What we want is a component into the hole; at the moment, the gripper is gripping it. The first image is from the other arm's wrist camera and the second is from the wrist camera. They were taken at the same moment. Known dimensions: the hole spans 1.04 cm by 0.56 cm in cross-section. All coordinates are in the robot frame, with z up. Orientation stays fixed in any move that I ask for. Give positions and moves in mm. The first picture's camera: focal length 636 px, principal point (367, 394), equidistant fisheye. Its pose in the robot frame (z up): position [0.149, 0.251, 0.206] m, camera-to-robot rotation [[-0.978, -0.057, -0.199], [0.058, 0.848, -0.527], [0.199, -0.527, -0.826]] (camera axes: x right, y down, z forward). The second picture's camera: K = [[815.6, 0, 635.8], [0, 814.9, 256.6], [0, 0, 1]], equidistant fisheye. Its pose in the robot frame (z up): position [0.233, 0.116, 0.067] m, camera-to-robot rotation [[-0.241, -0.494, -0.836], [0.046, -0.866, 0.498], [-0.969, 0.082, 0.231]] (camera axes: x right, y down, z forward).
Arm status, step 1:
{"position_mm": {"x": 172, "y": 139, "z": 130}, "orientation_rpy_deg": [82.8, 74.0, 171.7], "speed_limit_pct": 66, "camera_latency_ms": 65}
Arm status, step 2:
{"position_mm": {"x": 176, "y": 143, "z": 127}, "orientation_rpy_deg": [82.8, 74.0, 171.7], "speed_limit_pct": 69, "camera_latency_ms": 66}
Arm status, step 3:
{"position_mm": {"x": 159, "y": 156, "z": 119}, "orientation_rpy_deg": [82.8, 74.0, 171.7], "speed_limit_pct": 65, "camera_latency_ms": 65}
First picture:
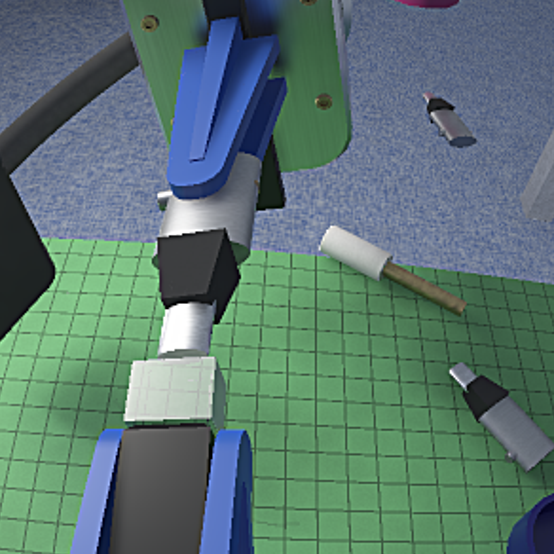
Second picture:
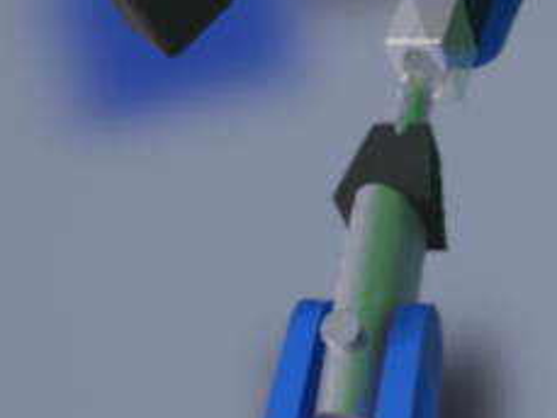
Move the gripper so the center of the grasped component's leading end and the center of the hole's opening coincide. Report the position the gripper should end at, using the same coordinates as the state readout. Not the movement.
{"x": 159, "y": 159, "z": 119}

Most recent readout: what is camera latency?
65 ms

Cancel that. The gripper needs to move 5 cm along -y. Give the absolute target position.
{"x": 159, "y": 106, "z": 119}
